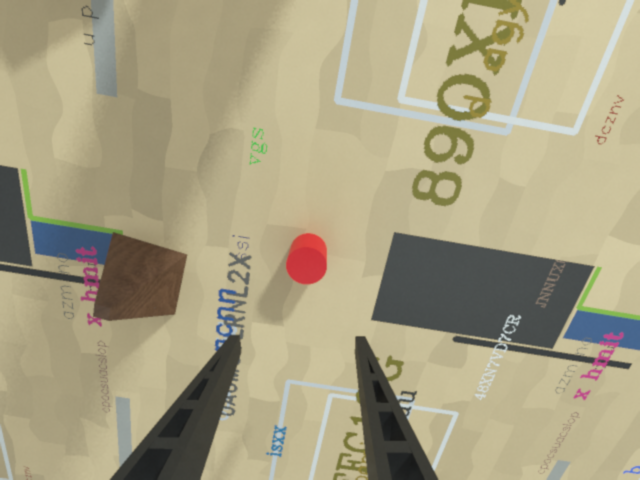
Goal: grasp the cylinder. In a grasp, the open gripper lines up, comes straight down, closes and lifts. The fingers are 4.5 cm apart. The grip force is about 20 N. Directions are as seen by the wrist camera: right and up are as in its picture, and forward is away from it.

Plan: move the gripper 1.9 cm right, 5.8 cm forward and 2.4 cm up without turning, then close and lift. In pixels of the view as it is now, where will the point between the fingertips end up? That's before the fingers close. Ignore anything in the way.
[338, 268]

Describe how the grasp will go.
A finger hits the cylinder on the way in.

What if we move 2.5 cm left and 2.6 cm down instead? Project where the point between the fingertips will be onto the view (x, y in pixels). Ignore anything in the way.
[233, 410]

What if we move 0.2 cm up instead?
[297, 339]
